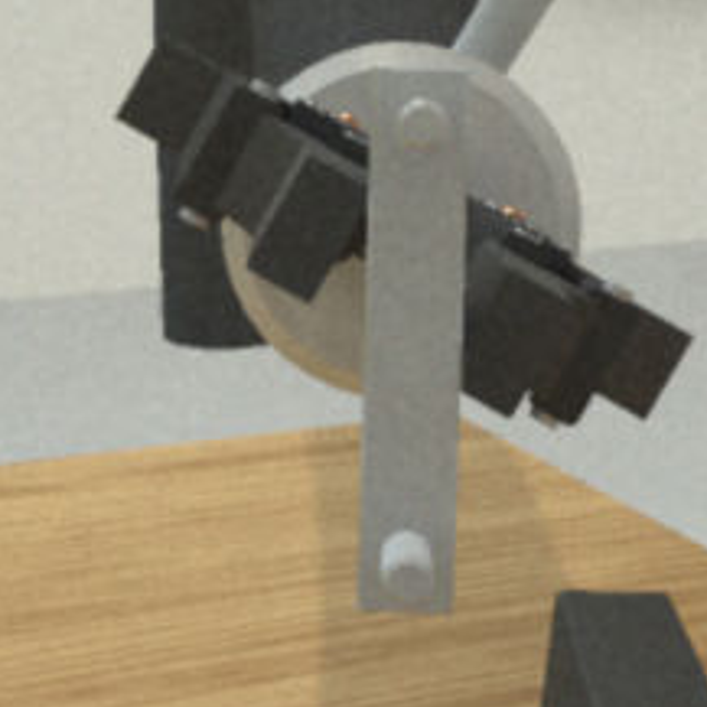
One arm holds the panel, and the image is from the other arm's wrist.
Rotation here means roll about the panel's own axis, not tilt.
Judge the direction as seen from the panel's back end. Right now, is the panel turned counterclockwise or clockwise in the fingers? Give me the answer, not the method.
Clockwise

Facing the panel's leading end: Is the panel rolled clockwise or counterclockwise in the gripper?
Counterclockwise

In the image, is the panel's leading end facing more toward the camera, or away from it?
Toward
